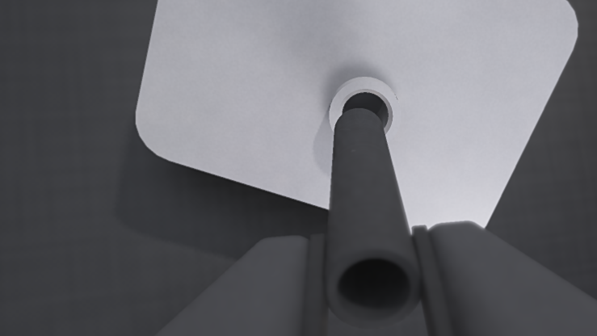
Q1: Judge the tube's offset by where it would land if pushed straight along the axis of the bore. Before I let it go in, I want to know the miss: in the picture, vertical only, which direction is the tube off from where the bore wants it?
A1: Up
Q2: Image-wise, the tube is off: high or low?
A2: High
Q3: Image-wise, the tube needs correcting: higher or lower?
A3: Lower
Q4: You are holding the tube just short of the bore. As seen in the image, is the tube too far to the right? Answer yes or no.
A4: No
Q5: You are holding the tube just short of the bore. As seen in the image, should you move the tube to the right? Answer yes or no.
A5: Yes
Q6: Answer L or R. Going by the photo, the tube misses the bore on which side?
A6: L
